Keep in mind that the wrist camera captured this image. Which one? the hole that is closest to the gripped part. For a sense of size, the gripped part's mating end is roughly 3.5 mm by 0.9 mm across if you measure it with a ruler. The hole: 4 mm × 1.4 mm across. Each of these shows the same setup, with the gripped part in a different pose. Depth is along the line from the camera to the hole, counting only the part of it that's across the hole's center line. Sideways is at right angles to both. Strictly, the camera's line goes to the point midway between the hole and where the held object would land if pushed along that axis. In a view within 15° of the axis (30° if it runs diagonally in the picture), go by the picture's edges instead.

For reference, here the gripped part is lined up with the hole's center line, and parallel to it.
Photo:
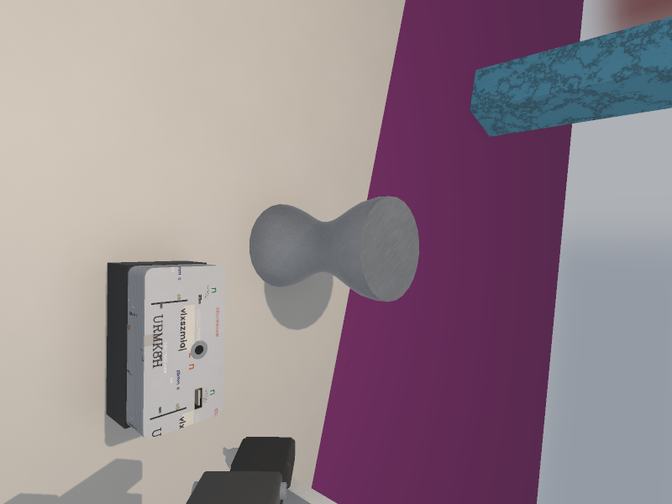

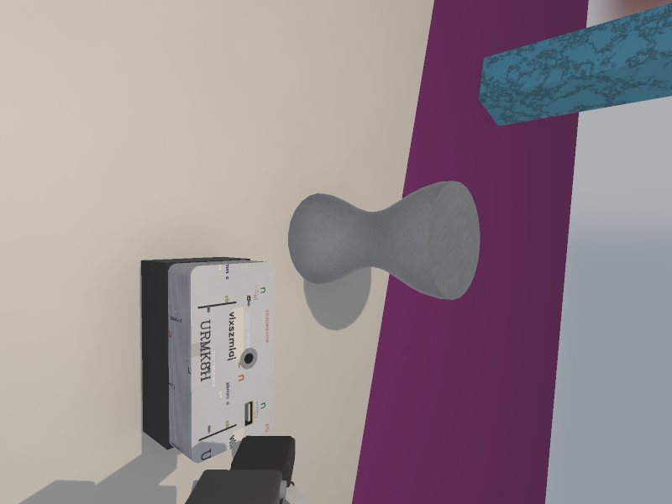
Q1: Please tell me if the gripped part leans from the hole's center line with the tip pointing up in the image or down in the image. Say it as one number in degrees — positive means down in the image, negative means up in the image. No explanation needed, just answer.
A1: -8
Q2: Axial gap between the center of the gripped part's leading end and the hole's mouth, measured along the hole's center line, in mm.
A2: 16.5 mm

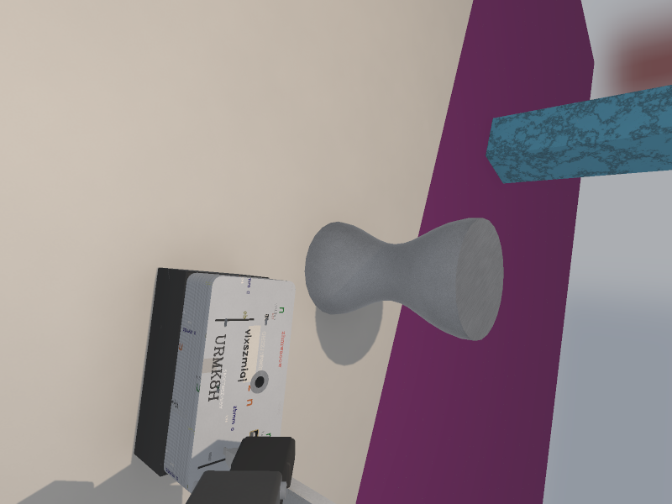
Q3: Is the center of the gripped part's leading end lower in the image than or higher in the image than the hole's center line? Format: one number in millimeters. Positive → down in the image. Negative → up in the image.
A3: -5.1
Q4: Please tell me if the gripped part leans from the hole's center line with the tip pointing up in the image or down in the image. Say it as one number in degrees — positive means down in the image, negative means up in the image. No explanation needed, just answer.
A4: 0
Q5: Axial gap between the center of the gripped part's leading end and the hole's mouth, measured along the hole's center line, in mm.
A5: 0.2 mm
